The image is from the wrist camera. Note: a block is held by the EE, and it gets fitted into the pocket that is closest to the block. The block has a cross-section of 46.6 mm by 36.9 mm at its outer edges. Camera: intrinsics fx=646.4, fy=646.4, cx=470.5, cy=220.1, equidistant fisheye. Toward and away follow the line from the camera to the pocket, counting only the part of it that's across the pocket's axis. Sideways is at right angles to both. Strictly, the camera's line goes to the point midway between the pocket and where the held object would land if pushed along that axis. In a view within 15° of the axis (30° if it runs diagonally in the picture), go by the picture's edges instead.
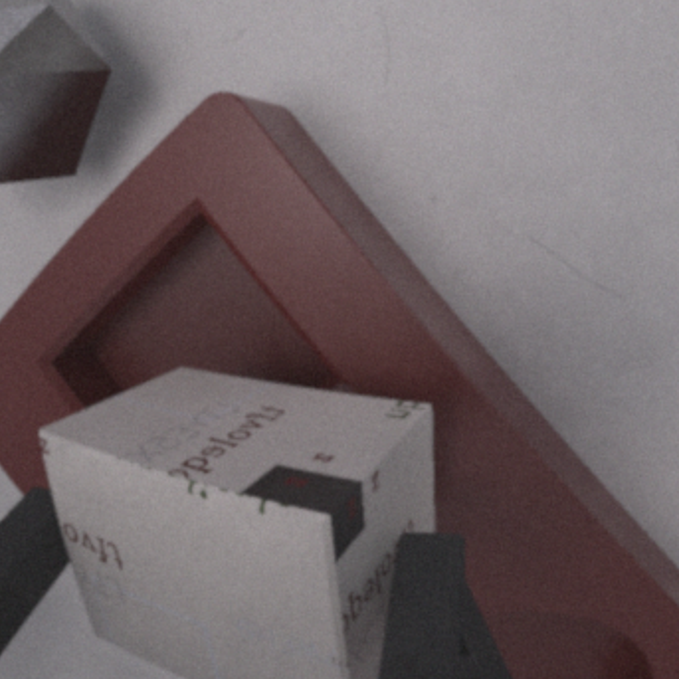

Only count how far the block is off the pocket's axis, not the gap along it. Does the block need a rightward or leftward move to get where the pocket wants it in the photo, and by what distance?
Leftward, 29.6 mm
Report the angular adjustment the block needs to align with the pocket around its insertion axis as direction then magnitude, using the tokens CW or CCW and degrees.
CCW 39
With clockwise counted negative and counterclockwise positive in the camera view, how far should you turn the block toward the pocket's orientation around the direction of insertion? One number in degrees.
+39°
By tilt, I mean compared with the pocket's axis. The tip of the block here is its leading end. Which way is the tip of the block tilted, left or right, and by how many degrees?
Right, 12 degrees
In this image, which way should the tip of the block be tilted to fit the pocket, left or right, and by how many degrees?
Left, 12 degrees
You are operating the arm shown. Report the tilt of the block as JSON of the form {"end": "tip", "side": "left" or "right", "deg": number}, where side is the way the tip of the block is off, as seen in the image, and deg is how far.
{"end": "tip", "side": "right", "deg": 12}
